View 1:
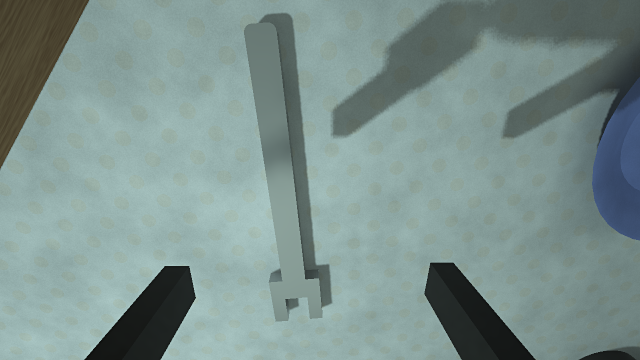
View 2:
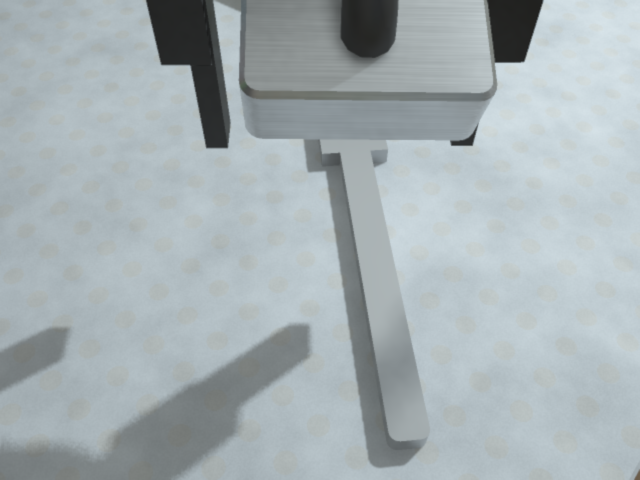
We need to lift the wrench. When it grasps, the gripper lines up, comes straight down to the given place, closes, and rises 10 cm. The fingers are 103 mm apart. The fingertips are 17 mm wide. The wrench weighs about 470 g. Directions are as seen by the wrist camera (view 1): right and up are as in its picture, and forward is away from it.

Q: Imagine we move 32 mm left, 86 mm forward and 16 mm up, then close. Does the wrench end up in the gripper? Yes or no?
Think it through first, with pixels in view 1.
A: Open fingertips: (210, 214) and (339, 213)
Their height above the table: 3 mm
Way in: clear.
The fingers overlap it by 8 mm from their tips.
Width at the pads: 19 mm
Once gripped, the pads press on it head-on.
Weight: about 470 g
Center of mass: (285, 212), 3 mm horizontally from the middle of where it's gripped
The pads can hold that.
Answer: Yes
